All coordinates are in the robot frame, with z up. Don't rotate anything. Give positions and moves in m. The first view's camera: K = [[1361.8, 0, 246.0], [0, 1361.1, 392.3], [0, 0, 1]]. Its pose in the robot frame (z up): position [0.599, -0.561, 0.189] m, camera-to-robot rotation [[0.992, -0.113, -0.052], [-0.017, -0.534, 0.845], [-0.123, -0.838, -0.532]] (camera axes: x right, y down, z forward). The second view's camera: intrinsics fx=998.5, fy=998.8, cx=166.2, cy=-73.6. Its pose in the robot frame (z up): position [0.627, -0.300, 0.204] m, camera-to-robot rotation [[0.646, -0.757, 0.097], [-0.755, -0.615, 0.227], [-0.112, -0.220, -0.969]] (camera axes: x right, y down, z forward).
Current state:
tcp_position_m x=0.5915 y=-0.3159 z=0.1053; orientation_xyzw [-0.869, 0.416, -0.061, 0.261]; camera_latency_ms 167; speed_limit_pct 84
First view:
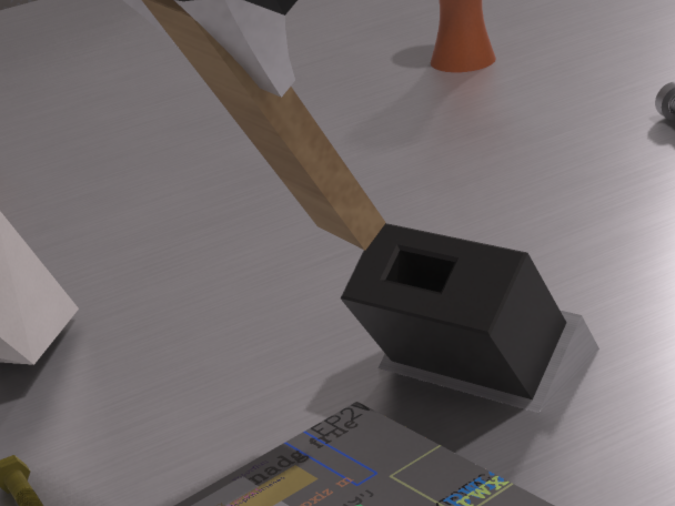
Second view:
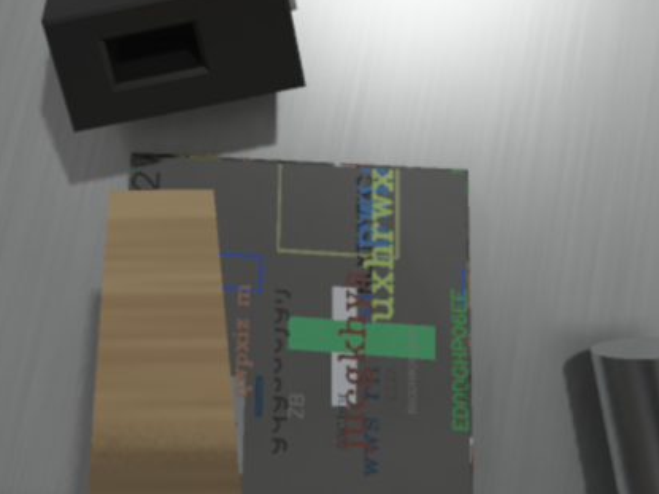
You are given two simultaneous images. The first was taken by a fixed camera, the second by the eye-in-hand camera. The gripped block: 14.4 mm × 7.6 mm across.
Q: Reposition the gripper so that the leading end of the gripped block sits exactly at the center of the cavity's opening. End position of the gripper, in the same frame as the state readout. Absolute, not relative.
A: x=0.6071 y=-0.2974 z=0.0829
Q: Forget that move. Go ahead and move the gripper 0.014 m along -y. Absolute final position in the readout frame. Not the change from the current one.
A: x=0.5915 y=-0.3299 z=0.1053
